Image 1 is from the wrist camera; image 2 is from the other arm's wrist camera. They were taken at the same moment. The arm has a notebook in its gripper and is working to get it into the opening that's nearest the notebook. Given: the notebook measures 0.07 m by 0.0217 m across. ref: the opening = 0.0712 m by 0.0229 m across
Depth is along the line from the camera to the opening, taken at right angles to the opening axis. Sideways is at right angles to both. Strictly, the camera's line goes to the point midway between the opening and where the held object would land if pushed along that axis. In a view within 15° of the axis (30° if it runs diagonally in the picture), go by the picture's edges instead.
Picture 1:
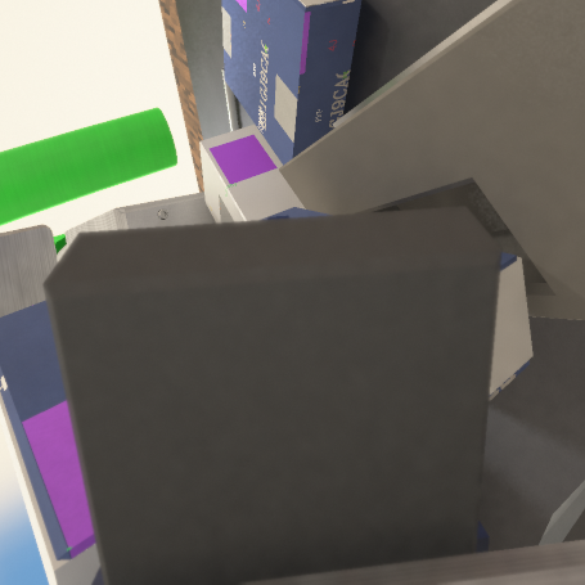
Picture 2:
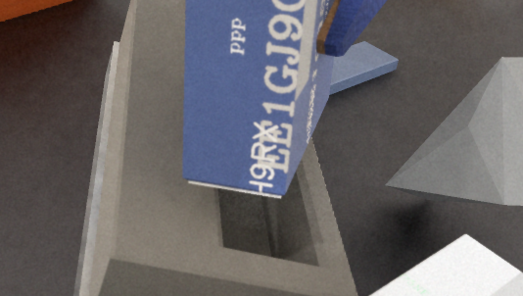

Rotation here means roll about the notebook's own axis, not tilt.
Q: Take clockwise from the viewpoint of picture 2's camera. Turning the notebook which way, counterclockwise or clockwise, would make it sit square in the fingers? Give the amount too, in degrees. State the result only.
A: 12° clockwise
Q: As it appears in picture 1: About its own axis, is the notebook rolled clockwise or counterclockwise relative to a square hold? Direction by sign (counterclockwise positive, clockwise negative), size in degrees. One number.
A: 12
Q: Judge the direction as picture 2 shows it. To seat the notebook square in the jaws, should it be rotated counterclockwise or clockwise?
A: clockwise
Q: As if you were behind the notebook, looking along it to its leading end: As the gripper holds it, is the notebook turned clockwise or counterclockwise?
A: counterclockwise
